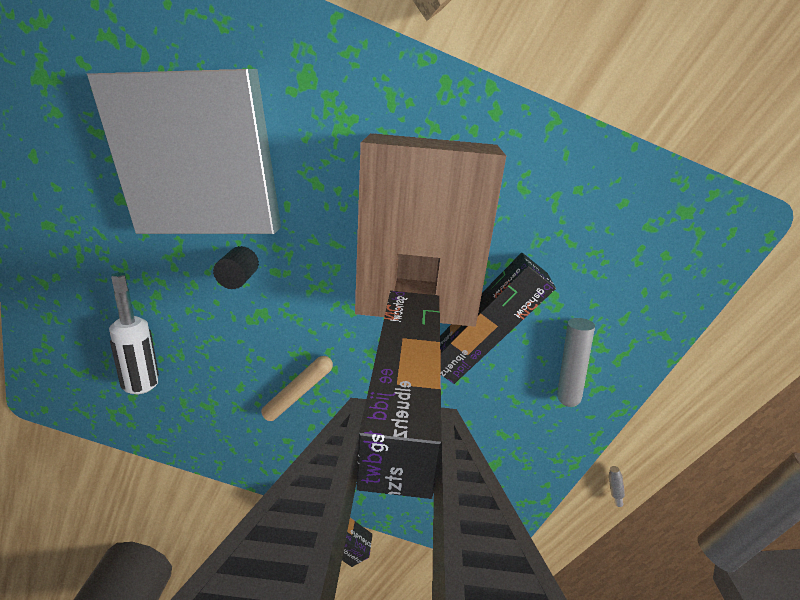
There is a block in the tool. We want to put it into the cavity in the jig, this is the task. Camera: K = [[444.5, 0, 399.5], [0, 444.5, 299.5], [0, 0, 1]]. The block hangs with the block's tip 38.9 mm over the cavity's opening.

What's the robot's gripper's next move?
It's lined up and straight, so slide it straight in.

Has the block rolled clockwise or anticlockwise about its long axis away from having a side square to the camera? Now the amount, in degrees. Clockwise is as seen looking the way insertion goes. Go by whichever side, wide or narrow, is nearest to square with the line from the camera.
0°

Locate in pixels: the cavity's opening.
[416, 275]

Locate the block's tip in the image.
[412, 314]

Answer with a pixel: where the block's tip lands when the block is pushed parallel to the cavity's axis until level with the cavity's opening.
[416, 275]
